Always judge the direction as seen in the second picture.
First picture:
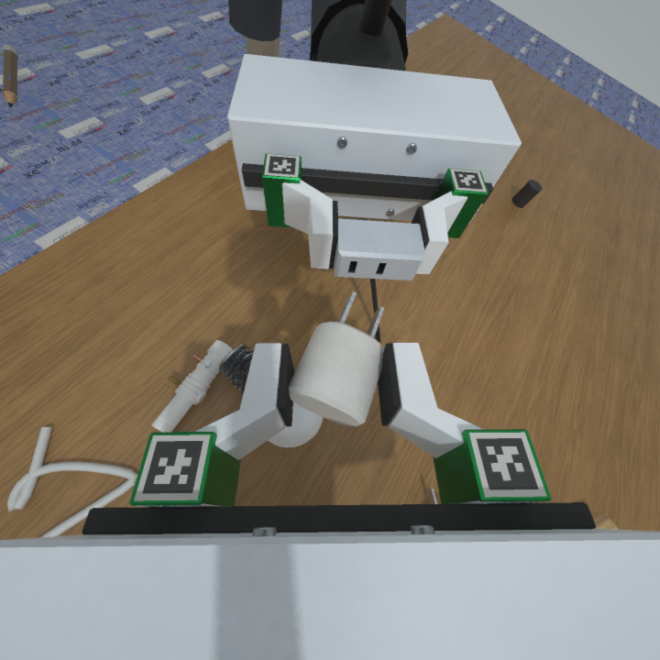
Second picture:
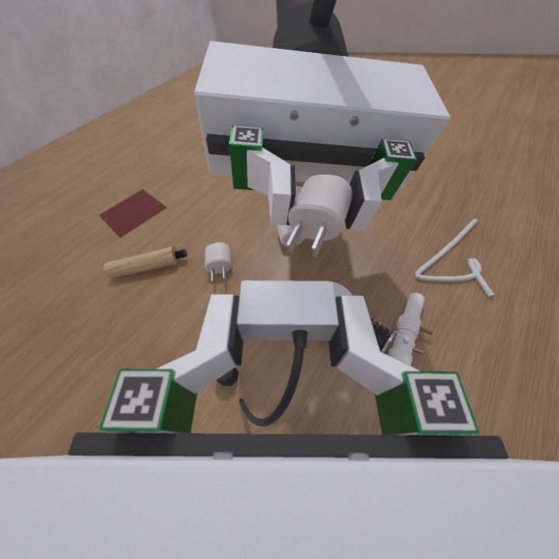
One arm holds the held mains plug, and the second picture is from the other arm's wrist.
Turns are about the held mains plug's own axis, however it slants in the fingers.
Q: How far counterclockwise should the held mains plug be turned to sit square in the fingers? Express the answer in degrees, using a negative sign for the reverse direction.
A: -19
